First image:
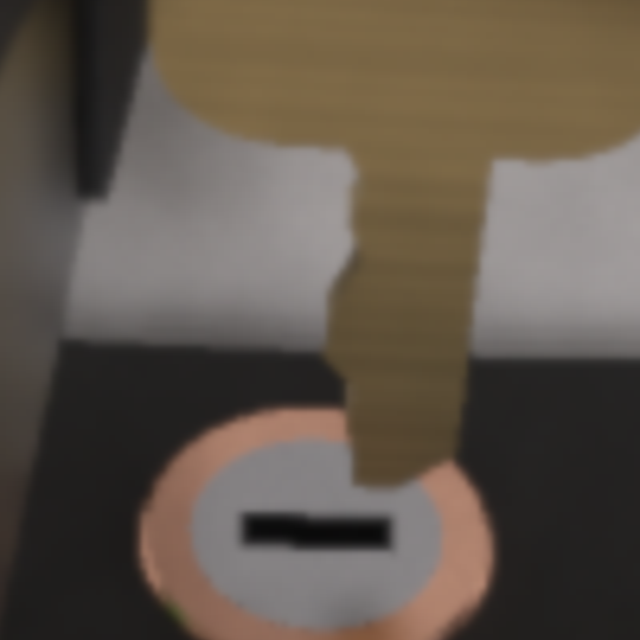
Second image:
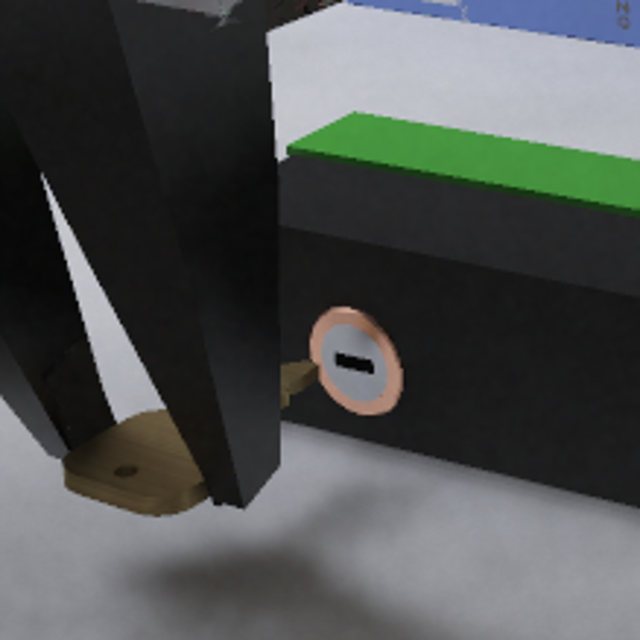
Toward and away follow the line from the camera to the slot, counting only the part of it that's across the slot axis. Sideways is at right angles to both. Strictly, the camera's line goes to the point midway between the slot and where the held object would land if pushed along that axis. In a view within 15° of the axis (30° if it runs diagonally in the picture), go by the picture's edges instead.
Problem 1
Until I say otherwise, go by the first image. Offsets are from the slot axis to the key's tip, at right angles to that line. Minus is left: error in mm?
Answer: 2.9 mm
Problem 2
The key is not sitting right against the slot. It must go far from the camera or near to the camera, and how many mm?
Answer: Far from the camera, by 1.2 mm.
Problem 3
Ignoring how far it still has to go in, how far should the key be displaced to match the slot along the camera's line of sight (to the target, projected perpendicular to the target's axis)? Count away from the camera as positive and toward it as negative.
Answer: +1.2 mm
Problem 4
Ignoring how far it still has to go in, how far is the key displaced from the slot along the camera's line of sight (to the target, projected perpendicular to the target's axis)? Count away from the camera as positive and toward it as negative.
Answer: -1.2 mm
